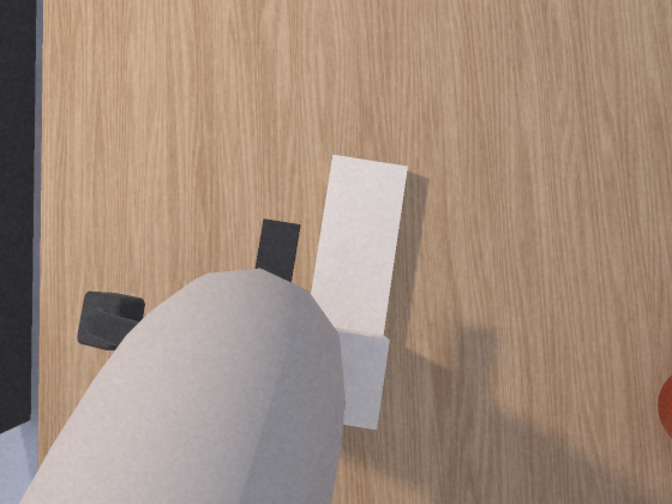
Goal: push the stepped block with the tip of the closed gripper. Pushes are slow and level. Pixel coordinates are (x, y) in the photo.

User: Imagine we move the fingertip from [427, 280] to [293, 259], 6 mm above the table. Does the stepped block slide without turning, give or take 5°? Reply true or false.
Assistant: false
